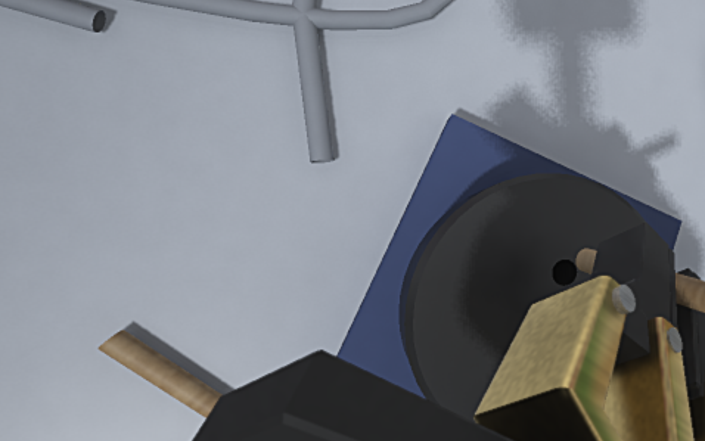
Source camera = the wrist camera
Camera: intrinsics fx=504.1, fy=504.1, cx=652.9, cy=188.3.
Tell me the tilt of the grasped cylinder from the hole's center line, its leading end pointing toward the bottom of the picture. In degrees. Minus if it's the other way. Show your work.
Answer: Leading end at (585, 259)
30 mm back along its center line: (661, 283)
If it were straight, that would be at (637, 264)
The difference has a component of 16.1 px toward the bottom of the picture
At about 4.49 px/mm, that's 16.1 / 4.49 = 3.6 mm
Its rear end leans asin(3.6 / 30) = 7° that way, so its leading end points toward the top of the picture
Answer: -7

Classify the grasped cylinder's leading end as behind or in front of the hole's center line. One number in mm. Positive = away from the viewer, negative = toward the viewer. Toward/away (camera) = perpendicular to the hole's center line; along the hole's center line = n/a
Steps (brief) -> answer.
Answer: Leading end at (585, 259), hole at (564, 272)
Gap along the axis ≈ 27.4 mm
Pushed straight in, it lands at (552, 257)
Its miss has a component of 14.0 px toward the viewer
Scale that way ≈ 2.97 px/mm
Offset = 14.0 / 2.97 = 4.7 mm
Answer: -4.7

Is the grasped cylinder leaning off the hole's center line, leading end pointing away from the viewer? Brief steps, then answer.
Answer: Leading end at (585, 259)
30 mm back along its center line: (661, 283)
If it were straight, that would be at (637, 264)
The difference has a component of 28.6 px away from the viewer
At about 3.85 px/mm, that's 28.6 / 3.85 = 7.4 mm
Its rear end leans asin(7.4 / 30) = 14° that way, so its leading end points toward the viewer
Answer: no
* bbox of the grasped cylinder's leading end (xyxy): [575, 248, 594, 271]
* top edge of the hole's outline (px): (566, 259)
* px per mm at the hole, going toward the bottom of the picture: 3.1
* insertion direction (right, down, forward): [-0.50, 0.09, 0.86]
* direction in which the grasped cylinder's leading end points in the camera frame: [-0.68, -0.08, 0.73]
